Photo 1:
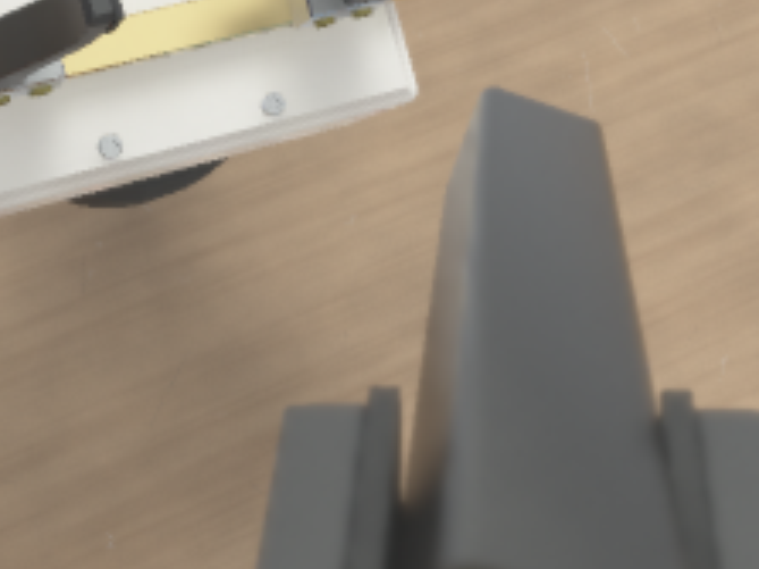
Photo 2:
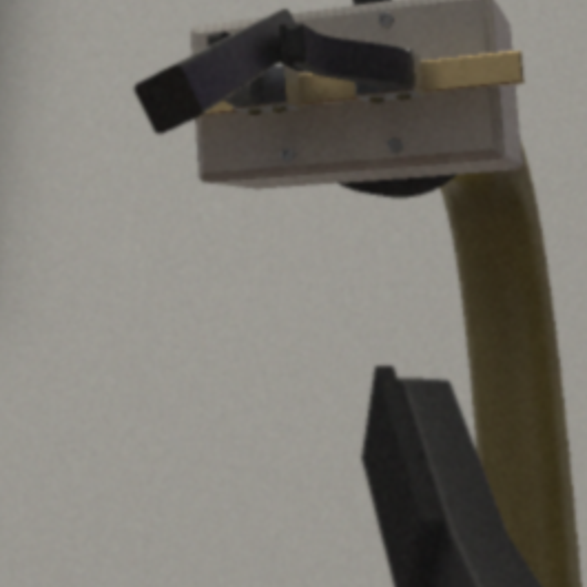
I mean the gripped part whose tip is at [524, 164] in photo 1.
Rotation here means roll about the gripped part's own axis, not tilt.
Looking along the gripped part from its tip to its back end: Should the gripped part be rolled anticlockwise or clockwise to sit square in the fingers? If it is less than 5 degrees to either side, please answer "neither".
Clockwise

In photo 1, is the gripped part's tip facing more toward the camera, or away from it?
Away
